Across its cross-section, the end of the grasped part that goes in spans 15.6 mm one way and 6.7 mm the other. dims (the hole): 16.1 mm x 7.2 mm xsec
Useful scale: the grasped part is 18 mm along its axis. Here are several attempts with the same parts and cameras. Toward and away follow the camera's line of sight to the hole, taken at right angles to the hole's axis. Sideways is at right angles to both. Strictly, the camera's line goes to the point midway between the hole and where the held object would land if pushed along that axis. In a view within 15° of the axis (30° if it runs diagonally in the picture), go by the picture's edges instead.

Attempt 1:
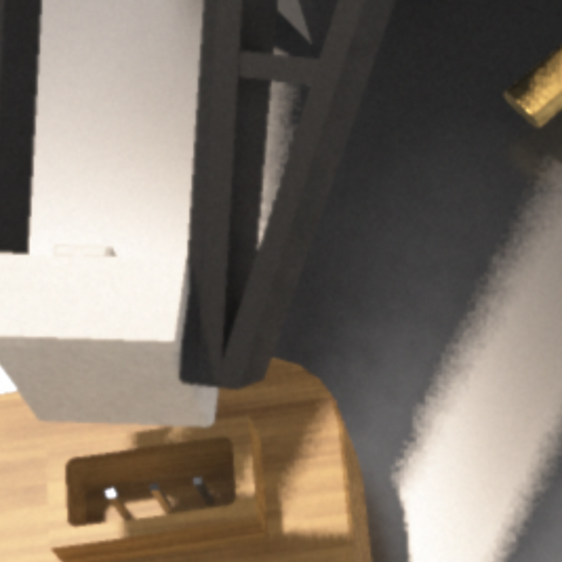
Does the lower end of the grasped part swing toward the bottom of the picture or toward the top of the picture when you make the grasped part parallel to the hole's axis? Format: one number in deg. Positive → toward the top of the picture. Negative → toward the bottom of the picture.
0

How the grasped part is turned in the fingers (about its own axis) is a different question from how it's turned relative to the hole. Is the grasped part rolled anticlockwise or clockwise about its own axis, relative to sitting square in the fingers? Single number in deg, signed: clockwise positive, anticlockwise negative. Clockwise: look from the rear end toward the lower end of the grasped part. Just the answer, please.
-5
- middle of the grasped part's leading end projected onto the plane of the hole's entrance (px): x=179, y=470

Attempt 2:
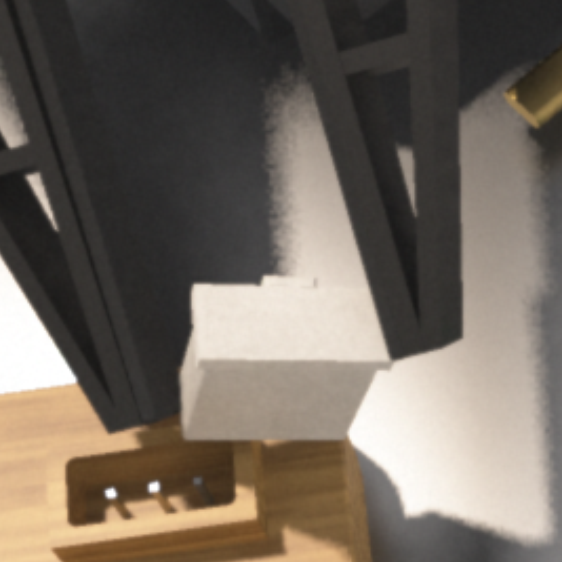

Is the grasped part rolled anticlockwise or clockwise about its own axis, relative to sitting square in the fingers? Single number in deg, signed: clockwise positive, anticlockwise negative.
0
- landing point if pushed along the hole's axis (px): x=268, y=420

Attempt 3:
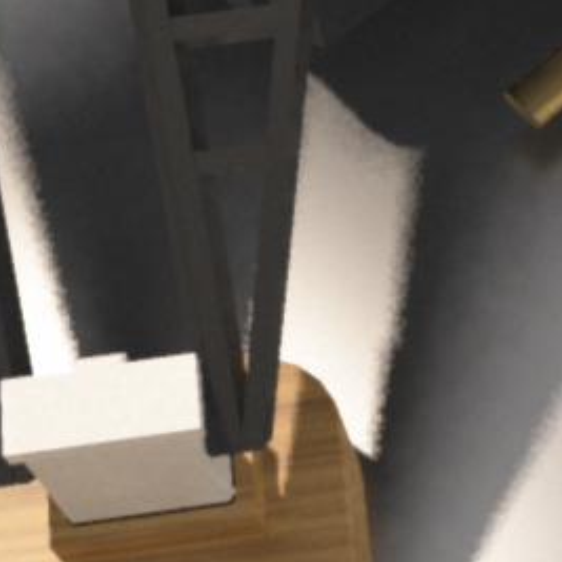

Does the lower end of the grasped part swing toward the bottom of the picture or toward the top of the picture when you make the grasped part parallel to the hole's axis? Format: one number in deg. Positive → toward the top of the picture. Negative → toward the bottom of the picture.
0

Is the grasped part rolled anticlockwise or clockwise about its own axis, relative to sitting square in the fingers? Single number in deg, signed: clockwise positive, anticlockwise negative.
0
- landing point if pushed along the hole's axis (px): x=150, y=481

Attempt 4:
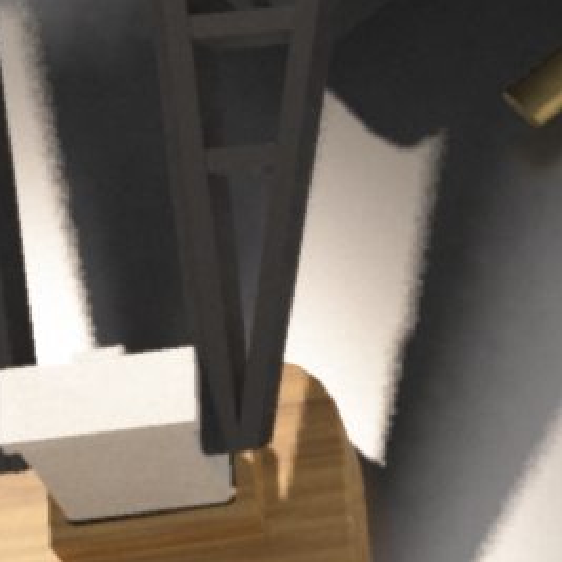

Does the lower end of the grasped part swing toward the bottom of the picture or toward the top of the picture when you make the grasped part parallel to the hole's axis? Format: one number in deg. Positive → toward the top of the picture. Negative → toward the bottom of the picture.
3

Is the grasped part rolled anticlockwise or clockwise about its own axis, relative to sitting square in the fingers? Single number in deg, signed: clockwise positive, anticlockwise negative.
-2
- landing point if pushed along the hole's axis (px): x=150, y=481

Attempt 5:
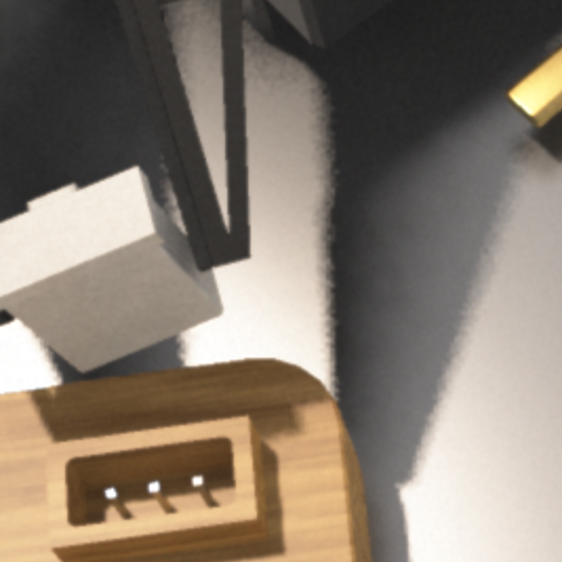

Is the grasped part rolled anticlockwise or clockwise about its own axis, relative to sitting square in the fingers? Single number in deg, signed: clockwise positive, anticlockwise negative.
0
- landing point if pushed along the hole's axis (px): x=150, y=324
